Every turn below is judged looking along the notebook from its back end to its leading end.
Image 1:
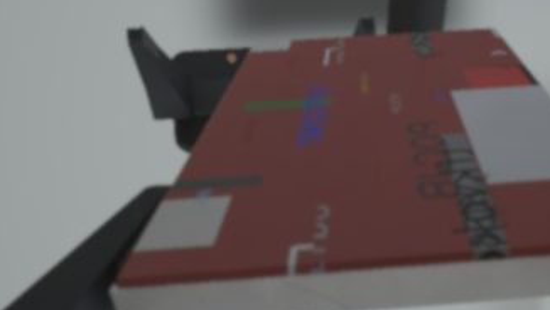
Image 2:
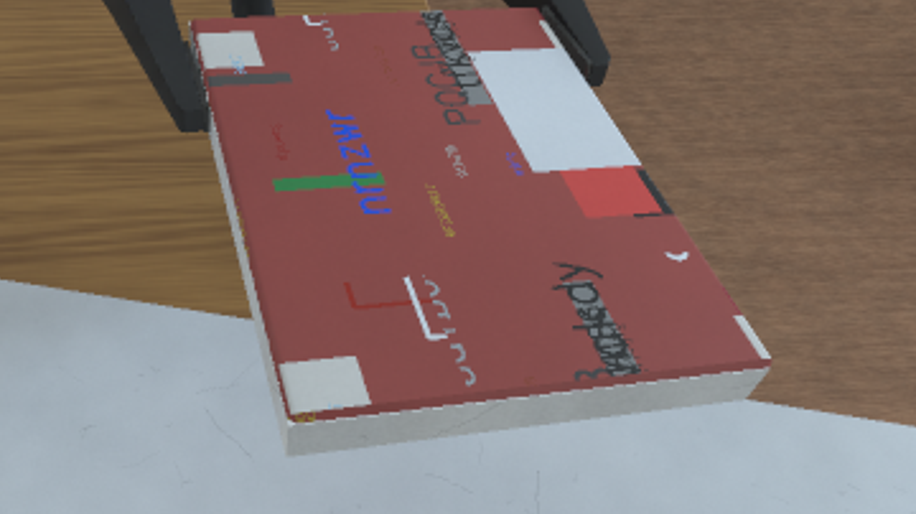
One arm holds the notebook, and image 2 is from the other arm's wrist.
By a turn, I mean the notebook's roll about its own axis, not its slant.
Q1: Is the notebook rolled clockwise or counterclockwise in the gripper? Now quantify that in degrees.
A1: 2 deg counterclockwise

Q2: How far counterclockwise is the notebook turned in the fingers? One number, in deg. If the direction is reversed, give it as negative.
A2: 2
